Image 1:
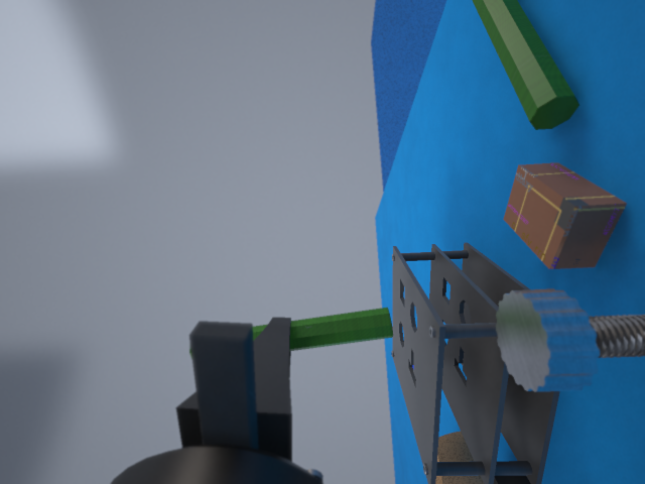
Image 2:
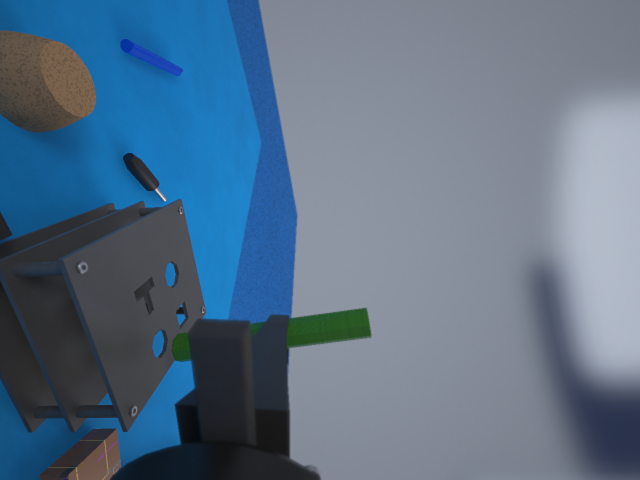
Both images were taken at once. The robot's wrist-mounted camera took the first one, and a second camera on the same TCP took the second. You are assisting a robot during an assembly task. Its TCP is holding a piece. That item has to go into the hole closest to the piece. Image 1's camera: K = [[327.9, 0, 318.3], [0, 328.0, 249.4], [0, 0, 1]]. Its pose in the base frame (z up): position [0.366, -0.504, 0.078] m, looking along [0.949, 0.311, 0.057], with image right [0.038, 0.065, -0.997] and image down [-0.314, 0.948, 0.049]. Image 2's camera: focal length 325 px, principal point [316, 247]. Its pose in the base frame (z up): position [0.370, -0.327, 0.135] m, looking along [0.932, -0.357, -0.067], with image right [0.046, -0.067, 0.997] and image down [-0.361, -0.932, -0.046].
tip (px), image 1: [390, 322]
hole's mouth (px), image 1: [413, 317]
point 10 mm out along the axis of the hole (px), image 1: [391, 318]
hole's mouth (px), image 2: [160, 343]
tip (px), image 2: [179, 347]
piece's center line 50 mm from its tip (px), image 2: [278, 334]
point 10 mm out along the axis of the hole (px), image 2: [179, 342]
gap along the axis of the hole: 11.3 mm
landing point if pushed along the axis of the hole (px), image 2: [156, 348]
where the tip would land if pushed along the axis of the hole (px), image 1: [415, 321]
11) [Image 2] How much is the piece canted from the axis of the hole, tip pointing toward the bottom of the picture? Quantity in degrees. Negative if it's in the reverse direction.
6
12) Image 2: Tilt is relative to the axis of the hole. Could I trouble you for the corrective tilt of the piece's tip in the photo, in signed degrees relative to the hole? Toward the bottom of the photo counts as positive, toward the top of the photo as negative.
-6°
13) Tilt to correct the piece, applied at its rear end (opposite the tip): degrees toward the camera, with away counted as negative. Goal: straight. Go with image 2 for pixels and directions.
-4°
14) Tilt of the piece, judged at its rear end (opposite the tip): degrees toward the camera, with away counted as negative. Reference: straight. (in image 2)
4°
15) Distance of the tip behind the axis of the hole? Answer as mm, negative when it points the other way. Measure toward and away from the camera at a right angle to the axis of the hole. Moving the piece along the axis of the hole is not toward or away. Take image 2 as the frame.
-2.9
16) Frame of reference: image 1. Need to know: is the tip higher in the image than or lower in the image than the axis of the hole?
lower
